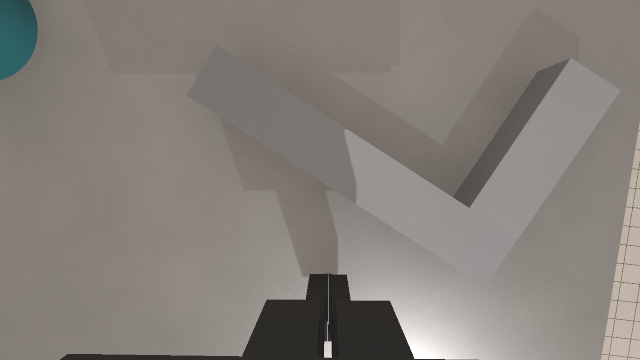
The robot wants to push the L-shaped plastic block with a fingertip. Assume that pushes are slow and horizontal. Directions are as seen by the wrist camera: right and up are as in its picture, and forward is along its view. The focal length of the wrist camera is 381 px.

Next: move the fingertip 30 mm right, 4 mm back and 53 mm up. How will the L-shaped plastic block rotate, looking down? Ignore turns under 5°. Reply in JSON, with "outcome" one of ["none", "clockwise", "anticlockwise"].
{"outcome": "none"}

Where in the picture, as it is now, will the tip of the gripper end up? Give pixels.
(404, 164)

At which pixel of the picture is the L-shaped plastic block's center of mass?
(408, 161)

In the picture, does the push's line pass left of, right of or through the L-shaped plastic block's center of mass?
Through it
